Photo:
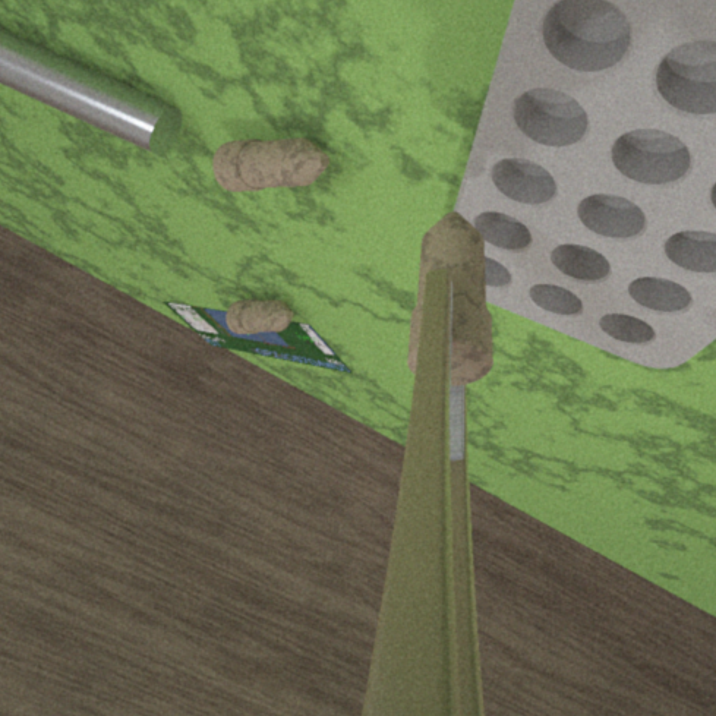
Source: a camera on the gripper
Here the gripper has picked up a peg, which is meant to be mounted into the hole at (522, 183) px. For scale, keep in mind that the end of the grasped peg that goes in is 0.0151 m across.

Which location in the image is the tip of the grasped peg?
(453, 217)
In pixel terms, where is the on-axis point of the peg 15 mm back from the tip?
(452, 263)
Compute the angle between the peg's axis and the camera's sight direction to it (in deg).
46°
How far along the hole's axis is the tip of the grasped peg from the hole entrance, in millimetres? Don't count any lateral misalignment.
12.5 mm
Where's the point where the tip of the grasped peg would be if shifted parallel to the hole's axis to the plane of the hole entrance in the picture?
(470, 181)
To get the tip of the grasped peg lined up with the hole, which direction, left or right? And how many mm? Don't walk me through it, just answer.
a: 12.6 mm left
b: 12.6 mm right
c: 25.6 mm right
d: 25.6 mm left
b
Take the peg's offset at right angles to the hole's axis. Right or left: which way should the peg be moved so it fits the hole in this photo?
right
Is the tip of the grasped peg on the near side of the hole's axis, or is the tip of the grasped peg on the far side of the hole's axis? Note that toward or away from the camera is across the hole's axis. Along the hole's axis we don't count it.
Far side
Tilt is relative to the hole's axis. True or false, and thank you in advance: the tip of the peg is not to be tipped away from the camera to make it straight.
True
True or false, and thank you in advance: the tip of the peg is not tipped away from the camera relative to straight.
False
